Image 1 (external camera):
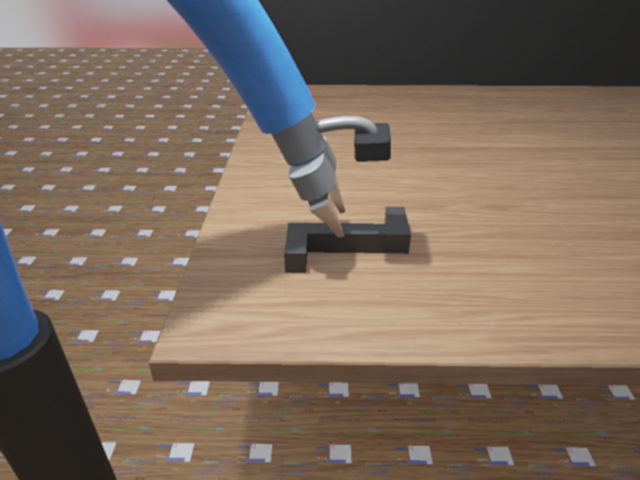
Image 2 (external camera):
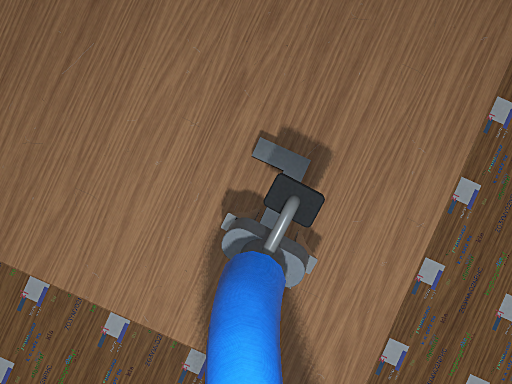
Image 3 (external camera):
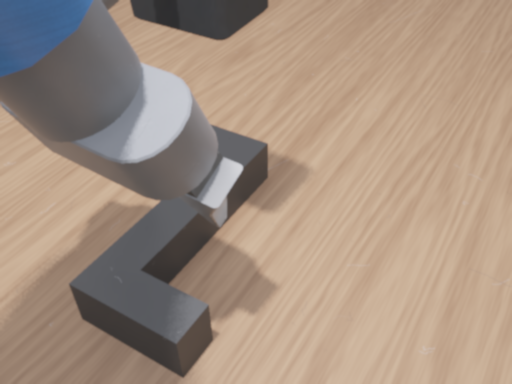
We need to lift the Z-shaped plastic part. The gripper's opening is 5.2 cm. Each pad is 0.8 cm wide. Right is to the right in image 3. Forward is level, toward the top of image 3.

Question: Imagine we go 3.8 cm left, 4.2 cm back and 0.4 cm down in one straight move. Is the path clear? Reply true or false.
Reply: true
